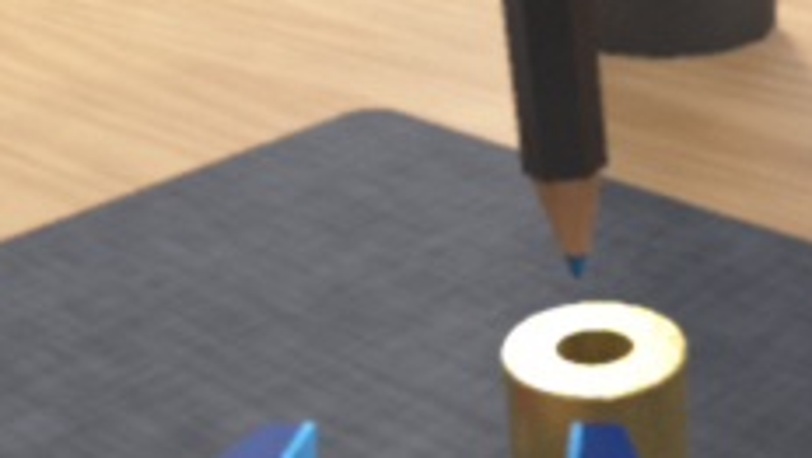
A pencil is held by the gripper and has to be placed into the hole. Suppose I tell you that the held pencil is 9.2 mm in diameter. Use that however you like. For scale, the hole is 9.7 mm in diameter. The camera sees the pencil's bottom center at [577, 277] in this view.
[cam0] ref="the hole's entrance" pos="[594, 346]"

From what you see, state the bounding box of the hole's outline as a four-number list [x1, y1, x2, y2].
[552, 326, 636, 368]
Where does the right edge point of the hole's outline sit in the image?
[636, 344]
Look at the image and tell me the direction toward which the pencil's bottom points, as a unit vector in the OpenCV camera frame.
[0.09, 0.91, 0.40]
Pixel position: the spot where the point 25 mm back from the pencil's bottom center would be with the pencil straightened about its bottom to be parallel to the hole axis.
[567, 57]
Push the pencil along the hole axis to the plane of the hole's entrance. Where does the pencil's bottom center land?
[581, 367]
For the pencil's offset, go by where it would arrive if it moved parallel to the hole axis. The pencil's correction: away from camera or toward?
Away from the camera.
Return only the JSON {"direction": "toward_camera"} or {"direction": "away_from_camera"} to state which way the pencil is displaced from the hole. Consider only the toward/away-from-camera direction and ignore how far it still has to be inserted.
{"direction": "toward_camera"}
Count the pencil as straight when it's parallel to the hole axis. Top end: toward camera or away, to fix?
toward
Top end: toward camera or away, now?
away
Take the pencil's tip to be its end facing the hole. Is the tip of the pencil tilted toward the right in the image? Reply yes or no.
yes
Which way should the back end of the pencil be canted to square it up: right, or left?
It should be canted right.
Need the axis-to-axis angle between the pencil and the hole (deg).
5°
